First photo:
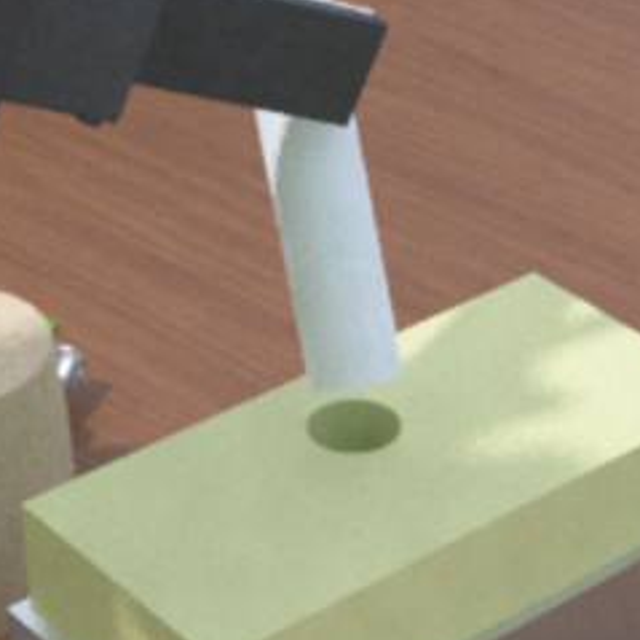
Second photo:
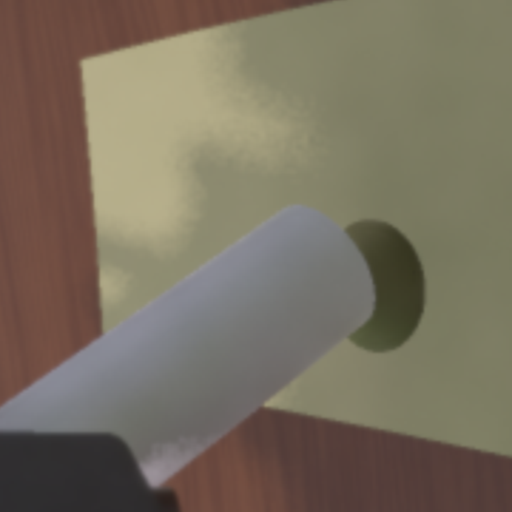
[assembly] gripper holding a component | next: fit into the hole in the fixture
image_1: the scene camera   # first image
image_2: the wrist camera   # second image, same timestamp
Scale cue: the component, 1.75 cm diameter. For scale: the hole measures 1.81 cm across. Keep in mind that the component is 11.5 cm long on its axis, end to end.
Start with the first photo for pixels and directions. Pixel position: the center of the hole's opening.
[354, 426]

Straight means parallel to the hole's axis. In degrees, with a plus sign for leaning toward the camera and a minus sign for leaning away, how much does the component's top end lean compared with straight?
-25°

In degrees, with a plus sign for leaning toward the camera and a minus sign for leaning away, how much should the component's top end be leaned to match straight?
+25°

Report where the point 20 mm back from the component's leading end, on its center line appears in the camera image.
[336, 274]

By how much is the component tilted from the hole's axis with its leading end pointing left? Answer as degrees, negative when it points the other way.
-10

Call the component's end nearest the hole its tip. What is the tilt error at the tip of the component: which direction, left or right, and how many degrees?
Right, 10°

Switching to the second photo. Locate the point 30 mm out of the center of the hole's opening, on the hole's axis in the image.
[214, 305]

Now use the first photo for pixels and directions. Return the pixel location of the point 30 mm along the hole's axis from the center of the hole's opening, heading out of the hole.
[352, 289]

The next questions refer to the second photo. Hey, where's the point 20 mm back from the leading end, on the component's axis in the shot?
[210, 351]

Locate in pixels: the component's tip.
[322, 267]

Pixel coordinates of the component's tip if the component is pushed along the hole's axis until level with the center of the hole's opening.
[383, 261]

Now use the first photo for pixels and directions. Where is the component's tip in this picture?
[356, 380]

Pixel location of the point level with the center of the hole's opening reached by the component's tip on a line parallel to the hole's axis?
[357, 437]

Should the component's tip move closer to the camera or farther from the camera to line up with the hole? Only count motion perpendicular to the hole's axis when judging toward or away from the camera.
Farther

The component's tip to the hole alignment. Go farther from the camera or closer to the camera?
Farther

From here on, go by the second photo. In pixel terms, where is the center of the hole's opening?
[373, 285]

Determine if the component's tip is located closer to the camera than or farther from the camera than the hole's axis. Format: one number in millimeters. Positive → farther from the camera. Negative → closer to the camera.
-2.4

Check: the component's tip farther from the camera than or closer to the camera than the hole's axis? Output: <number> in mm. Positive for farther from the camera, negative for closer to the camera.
-2.4
